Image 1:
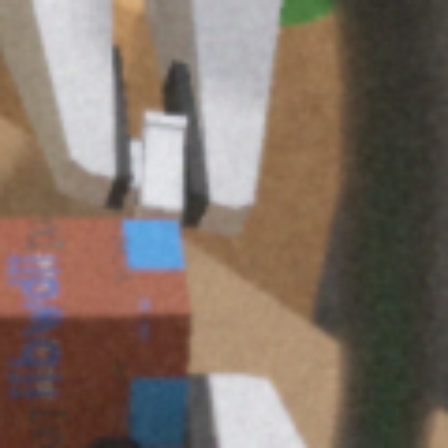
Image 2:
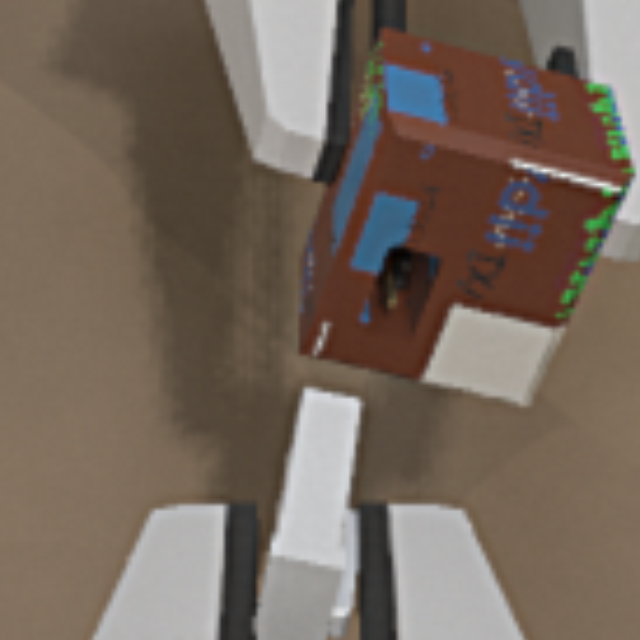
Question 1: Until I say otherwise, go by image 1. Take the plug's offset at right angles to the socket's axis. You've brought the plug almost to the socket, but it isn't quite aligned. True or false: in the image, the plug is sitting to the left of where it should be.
False
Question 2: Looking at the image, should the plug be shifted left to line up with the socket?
Yes
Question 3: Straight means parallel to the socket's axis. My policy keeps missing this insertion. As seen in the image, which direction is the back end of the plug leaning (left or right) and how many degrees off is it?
Right, 6 degrees
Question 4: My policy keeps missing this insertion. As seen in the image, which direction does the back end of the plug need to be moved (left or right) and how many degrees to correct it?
Left, 6 degrees
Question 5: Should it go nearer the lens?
Yes
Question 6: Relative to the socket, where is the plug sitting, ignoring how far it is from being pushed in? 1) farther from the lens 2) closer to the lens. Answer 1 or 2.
1
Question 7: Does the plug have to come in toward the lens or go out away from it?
in
